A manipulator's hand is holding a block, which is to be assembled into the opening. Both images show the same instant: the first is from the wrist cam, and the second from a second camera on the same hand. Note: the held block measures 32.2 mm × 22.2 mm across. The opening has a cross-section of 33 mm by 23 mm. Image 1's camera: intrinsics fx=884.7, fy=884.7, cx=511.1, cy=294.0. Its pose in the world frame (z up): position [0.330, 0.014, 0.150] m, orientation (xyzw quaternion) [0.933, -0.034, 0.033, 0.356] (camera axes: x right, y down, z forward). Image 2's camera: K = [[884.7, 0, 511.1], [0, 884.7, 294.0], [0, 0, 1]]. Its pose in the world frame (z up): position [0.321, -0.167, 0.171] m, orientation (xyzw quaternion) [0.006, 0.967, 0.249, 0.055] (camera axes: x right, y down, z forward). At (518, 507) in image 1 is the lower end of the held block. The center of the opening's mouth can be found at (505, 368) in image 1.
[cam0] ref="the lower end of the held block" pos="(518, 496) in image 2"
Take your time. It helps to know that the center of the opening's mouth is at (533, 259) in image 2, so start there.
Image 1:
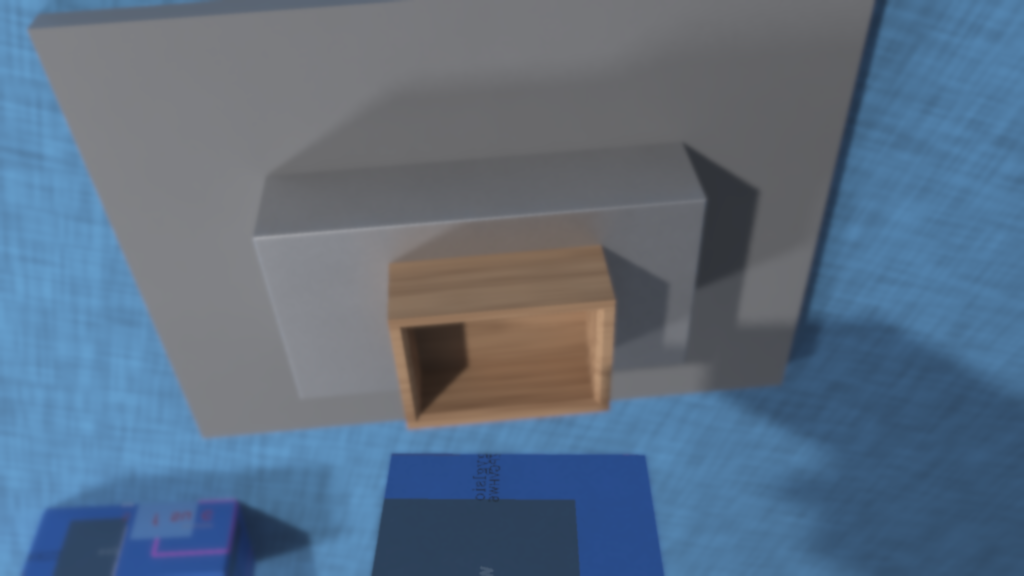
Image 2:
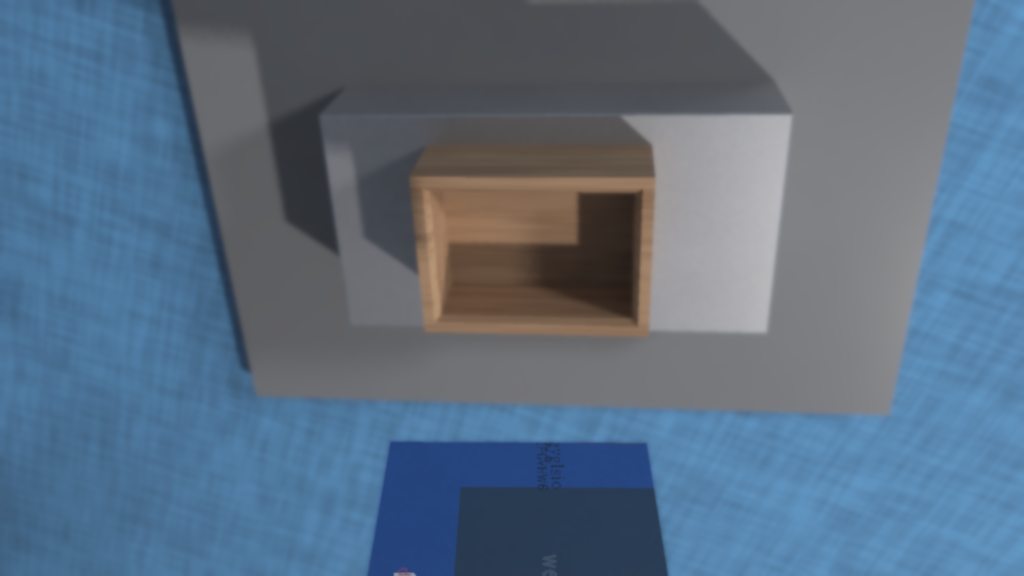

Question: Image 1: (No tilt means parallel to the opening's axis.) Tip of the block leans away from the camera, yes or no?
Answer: Yes
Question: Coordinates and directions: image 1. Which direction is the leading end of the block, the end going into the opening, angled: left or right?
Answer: right
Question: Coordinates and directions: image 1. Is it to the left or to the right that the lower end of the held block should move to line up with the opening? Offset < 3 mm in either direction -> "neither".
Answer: neither
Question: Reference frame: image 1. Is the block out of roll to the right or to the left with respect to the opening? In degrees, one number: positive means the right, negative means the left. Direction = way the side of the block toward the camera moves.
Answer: 2
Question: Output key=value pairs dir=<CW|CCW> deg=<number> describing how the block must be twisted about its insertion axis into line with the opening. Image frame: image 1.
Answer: dir=CCW deg=2
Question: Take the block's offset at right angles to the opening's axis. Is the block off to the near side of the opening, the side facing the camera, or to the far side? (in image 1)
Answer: near
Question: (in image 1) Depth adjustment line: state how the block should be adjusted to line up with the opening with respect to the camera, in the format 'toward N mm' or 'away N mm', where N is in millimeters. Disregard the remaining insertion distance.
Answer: away 15 mm
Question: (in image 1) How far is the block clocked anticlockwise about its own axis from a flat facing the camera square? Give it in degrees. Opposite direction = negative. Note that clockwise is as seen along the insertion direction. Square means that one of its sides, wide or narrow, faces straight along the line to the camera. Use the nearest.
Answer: 0
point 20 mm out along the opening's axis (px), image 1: (515, 457)
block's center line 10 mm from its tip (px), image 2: (517, 558)
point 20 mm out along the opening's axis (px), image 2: (521, 321)
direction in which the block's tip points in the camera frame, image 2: [0.01, -0.58, 0.82]
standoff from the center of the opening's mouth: 40 mm
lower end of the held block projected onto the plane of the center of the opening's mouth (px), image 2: (540, 338)
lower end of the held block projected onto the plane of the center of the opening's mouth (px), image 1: (496, 306)
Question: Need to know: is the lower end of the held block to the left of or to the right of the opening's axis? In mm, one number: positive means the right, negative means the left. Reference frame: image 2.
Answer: 3
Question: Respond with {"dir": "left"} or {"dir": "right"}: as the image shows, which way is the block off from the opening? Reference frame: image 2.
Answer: {"dir": "right"}
